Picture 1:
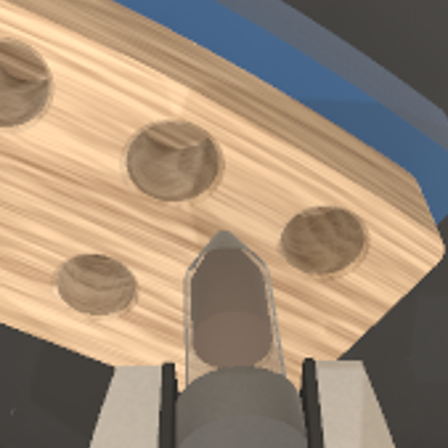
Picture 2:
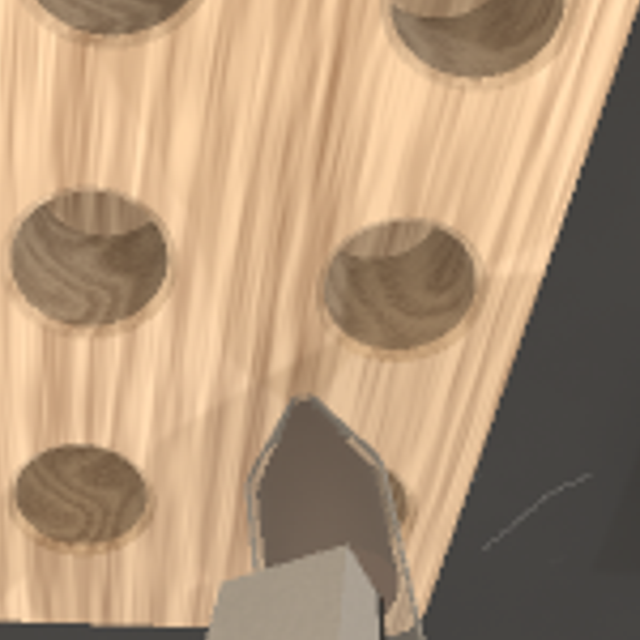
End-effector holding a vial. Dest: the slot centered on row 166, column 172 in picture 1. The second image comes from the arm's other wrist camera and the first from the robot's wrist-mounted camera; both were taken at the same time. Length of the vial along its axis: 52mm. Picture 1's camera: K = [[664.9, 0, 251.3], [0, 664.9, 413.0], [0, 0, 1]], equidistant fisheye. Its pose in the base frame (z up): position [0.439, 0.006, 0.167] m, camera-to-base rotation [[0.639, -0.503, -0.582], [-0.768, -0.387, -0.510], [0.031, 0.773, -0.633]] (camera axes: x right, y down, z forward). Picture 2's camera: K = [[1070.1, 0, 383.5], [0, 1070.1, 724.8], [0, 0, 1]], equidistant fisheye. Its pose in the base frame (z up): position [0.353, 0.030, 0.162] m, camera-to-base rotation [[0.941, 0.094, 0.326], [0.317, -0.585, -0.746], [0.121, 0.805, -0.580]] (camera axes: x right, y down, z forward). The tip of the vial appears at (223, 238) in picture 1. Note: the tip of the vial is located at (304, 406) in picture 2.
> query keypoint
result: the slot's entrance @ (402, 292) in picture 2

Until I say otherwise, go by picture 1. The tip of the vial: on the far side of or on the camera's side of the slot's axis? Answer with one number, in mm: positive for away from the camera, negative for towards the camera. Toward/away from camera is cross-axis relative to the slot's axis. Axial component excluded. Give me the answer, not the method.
15
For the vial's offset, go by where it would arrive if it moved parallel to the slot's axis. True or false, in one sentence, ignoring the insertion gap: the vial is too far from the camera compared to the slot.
True, it is too far from the camera.
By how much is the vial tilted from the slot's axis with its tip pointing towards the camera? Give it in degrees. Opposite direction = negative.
-1.0
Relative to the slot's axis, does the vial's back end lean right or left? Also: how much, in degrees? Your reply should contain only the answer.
Right, 2.7 degrees
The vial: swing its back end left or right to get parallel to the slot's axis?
Left
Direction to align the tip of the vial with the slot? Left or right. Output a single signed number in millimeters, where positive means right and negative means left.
-10
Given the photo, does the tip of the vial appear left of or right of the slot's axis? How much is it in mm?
Right, 10 mm
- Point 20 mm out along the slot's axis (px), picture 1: (164, 229)
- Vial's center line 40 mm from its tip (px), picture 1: (237, 393)
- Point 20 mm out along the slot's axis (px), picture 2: (430, 400)
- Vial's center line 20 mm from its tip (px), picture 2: (323, 529)
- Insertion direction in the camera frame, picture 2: [-0.12, -0.81, 0.58]
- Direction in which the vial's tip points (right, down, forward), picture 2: [-0.15, -0.82, 0.54]
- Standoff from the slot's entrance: 1 mm
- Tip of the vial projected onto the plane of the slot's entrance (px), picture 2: (303, 400)
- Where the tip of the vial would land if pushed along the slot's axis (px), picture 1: (223, 234)
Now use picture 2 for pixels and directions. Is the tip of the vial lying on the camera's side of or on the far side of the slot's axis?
Far side
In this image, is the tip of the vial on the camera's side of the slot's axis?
No
